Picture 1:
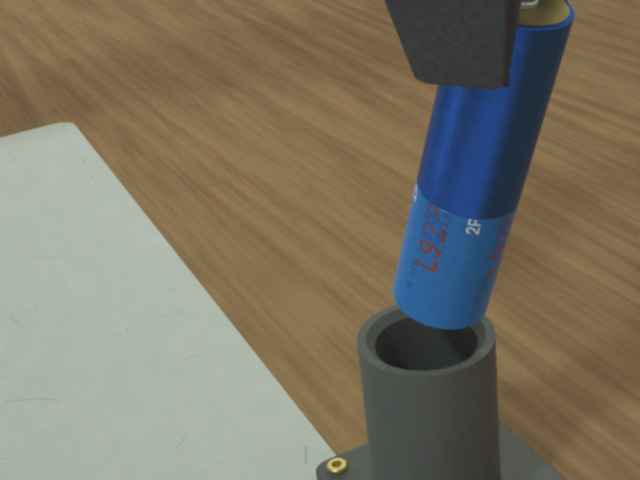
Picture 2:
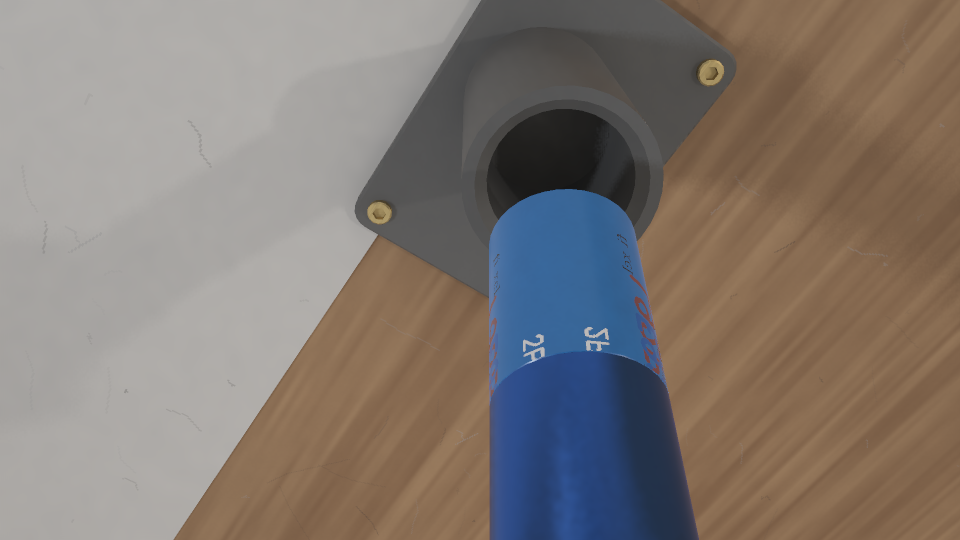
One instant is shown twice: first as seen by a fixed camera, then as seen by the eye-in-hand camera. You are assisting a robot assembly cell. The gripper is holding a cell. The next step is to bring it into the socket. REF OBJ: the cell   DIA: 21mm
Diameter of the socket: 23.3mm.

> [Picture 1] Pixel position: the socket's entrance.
(425, 335)
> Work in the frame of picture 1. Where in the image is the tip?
(439, 298)
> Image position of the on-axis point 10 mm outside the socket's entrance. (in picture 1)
(422, 298)
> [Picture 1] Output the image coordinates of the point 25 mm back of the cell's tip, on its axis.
(463, 205)
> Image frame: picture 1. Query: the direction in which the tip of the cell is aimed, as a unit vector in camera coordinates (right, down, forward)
[-0.13, 0.79, 0.60]
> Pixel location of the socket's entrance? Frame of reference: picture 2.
(562, 186)
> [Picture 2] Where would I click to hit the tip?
(561, 245)
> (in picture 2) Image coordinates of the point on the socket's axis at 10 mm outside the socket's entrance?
(569, 211)
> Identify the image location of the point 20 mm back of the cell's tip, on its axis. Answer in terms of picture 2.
(572, 350)
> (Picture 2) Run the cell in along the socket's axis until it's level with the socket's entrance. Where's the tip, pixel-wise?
(554, 214)
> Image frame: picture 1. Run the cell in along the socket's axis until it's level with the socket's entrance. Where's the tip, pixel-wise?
(442, 342)
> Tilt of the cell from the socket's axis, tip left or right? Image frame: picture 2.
Right
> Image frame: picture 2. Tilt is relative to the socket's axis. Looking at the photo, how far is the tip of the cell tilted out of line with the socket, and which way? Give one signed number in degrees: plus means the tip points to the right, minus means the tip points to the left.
6°
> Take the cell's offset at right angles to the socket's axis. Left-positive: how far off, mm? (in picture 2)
2.3 mm
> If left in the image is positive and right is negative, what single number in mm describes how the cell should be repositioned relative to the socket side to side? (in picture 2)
-2.3 mm
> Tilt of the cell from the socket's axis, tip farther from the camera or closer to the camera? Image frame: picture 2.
Closer
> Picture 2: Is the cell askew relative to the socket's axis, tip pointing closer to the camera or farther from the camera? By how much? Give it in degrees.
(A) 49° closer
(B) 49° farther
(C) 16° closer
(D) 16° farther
C
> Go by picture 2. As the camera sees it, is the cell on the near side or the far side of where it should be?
the far side
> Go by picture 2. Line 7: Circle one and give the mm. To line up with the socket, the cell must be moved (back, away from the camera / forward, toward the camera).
Forward, toward the camera, 4.2 mm
